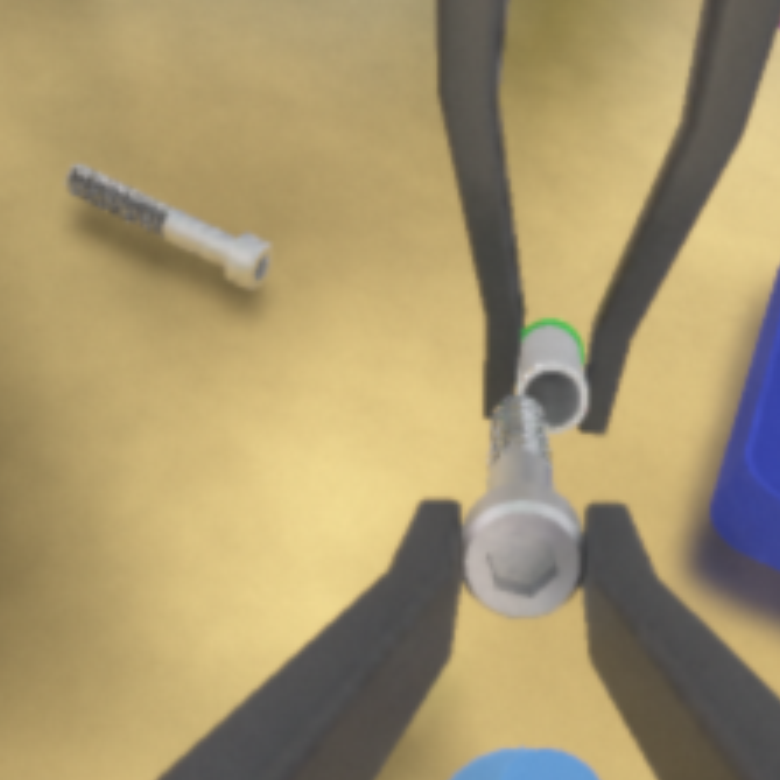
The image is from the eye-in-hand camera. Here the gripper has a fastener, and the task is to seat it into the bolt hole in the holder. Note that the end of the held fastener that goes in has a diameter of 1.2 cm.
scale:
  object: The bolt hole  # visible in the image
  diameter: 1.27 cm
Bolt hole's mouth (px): (551, 399)
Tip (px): (518, 421)
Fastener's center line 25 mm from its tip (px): (519, 455)
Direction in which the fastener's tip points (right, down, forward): [-0.01, -0.37, 0.93]
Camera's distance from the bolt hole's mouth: 21.6 cm
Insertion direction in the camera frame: [0.02, -0.36, 0.93]
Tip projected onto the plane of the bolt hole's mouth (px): (518, 419)
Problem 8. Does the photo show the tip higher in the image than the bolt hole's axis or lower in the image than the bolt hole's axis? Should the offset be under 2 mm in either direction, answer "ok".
Lower
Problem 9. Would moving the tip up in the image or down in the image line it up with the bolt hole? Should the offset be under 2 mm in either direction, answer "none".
Up
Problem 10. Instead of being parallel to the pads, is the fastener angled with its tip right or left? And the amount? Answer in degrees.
1° left
